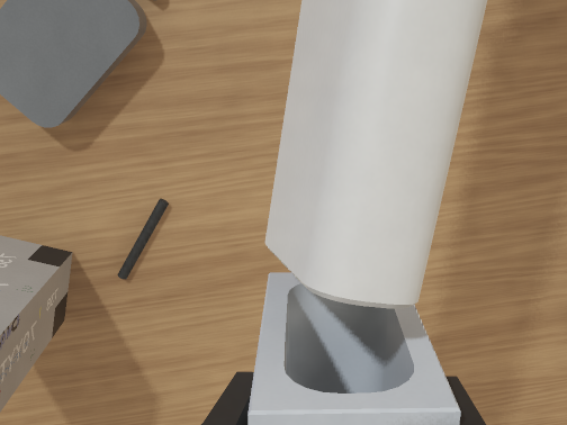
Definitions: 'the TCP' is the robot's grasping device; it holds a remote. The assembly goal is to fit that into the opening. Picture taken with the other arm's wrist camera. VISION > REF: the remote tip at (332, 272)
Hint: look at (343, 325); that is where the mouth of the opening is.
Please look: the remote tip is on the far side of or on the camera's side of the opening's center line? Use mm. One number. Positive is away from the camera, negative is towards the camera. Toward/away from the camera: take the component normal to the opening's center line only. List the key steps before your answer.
Tip at (332, 272), opening at (343, 325)
Gap along the axis ≈ 9.0 mm
Pushed straight in, it lands at (331, 320)
Its miss has a component of 4.7 px away from the camera
Scale that way ≈ 2.45 px/mm
Offset = 4.7 / 2.45 = 1.9 mm
Answer: 1.9
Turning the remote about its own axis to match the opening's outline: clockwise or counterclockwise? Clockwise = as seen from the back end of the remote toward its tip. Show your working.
Across its tip, its midline runs from (285, 266) to (375, 277)
Matched to the opening, that would run from (284, 264) to (378, 280)
So it's rolled about 14° counterclockwise
Answer: clockwise
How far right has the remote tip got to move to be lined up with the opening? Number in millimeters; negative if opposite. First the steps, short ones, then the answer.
Tip at (332, 272), opening at (343, 325)
Gap along the axis ≈ 9.0 mm
Pushed straight in, it lands at (331, 320)
Its miss has a component of 12.5 px left
Scale that way ≈ 5.71 px/mm
Offset = 12.5 / 5.71 = 2.2 mm
Answer: 2.2
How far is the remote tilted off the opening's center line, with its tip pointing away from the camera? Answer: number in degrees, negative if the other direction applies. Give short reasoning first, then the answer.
If it were straight, the remote would be seen about 70° from end-on
It's seen about 79° from end-on
Its back end leans 79 - 70 = 9° away from the camera, so its tip points towards the camera
Answer: -9
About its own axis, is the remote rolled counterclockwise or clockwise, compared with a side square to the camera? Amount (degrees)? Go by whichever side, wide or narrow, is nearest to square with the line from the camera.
19° counterclockwise
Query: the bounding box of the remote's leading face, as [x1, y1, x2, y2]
[269, 246, 410, 308]
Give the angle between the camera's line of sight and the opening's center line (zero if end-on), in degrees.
64
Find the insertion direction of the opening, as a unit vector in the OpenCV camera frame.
[-0.03, 0.91, 0.42]
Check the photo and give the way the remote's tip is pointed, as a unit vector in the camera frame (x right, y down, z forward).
[-0.19, 0.95, 0.26]
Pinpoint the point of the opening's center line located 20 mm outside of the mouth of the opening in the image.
(346, 211)
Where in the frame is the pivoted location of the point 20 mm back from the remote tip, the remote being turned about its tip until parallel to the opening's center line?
(334, 151)
